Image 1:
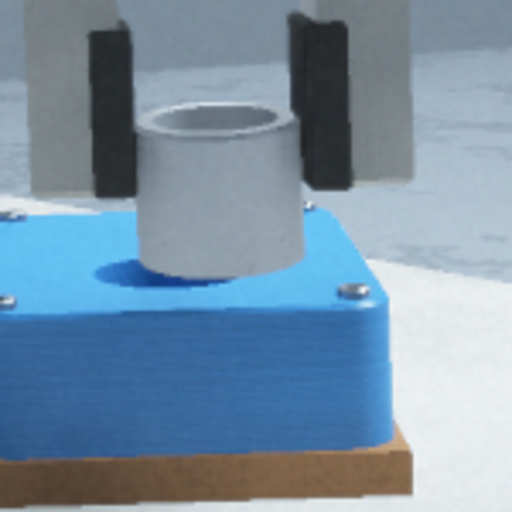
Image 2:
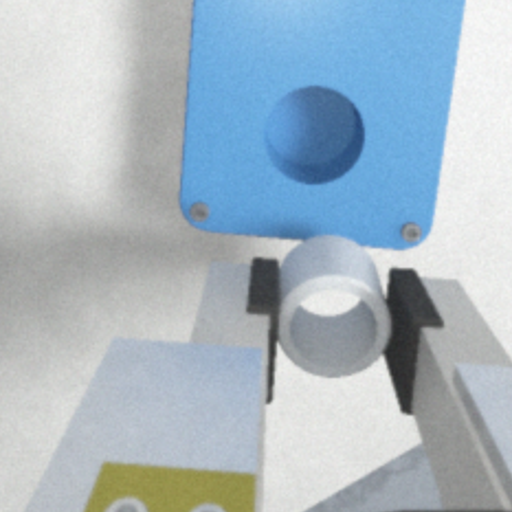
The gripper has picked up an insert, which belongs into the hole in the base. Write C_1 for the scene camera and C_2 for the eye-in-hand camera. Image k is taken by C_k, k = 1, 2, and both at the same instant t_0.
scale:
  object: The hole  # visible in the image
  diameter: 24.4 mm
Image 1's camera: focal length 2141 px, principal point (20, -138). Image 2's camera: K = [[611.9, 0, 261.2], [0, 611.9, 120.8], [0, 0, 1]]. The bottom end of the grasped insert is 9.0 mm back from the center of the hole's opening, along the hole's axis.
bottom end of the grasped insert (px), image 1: (221, 255)
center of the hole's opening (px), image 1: (170, 272)
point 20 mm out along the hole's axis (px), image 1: (165, 145)
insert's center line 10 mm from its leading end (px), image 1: (218, 186)
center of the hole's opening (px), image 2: (314, 136)
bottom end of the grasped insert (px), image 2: (327, 281)
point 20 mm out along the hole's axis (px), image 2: (319, 154)
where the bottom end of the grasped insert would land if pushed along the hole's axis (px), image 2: (325, 266)
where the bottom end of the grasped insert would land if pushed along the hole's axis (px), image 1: (224, 318)
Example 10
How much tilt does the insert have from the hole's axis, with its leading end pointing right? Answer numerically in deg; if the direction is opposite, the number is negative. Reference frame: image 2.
+2
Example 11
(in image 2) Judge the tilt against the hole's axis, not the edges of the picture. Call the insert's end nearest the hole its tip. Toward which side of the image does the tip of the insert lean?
Right
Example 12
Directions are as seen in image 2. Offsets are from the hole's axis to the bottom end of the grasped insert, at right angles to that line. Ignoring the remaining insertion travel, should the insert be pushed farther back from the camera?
No.
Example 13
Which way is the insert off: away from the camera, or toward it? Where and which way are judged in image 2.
away
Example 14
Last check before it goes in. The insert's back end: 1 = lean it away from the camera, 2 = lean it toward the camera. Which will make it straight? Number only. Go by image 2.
2
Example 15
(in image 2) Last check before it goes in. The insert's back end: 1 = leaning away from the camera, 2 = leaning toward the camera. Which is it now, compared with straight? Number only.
1
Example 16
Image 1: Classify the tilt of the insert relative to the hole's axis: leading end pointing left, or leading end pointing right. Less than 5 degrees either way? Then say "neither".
neither
